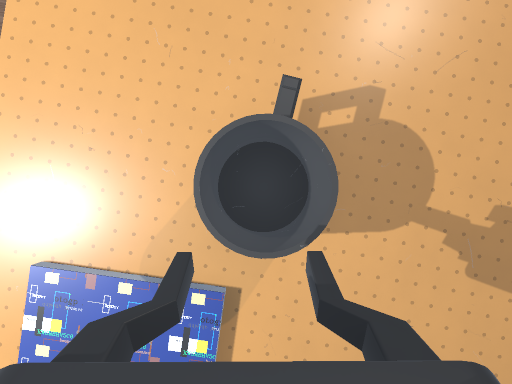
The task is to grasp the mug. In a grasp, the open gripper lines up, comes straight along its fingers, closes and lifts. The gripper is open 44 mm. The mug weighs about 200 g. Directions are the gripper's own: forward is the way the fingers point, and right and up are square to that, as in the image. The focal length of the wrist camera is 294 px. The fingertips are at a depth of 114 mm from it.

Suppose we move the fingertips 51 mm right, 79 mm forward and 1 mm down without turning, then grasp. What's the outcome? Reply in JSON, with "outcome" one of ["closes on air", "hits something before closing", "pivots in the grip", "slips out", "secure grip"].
{"outcome": "secure grip"}

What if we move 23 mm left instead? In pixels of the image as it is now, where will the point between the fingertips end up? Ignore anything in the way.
(191, 262)

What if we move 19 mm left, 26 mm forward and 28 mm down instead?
(214, 272)

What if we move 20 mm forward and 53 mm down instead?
(252, 317)

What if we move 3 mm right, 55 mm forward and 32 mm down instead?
(257, 245)

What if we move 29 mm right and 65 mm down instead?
(311, 368)

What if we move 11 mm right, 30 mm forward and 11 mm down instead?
(274, 240)

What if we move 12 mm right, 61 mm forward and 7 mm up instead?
(273, 181)

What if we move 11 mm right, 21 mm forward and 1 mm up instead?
(276, 229)
